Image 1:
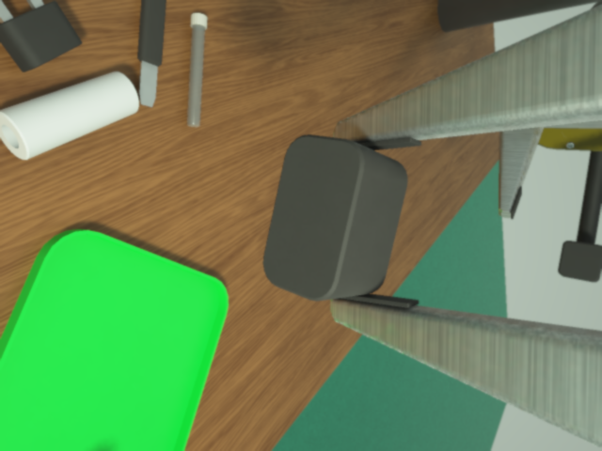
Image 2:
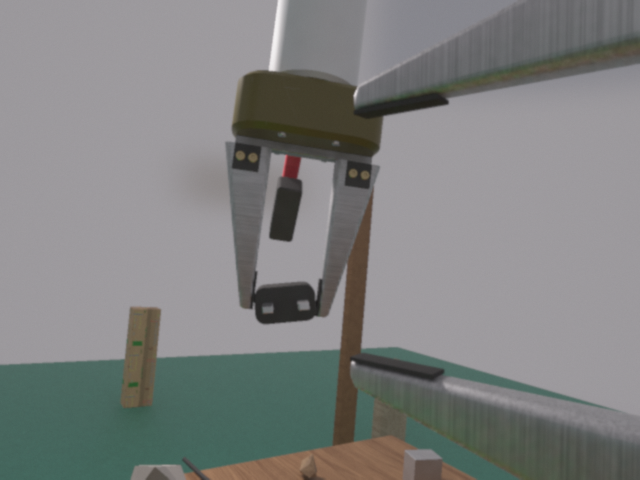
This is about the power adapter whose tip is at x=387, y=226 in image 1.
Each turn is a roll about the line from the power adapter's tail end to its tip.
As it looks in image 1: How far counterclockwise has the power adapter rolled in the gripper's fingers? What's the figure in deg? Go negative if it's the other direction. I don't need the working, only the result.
-11.8
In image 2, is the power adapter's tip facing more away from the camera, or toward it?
toward
